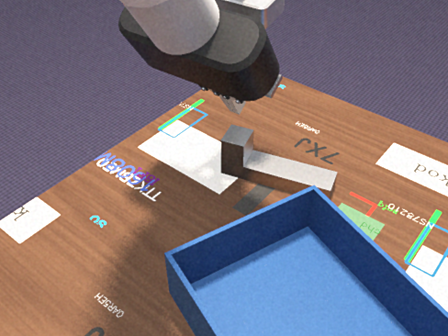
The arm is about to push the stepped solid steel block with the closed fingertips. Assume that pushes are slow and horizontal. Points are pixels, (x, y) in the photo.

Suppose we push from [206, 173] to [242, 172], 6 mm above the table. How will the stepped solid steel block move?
It slides, and turns clockwise by about 10° (seen from above).
